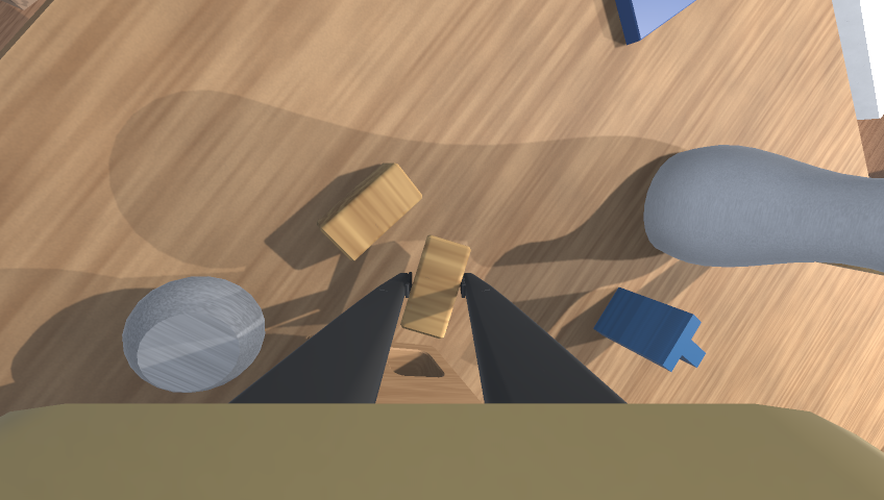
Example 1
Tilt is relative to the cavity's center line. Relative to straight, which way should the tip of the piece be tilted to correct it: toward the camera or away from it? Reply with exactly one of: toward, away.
away

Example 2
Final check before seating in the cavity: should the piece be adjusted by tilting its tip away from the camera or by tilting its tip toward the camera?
It should be adjusted by tilting its tip 4° away from the camera.

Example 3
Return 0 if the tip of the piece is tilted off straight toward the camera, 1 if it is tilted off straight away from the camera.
0
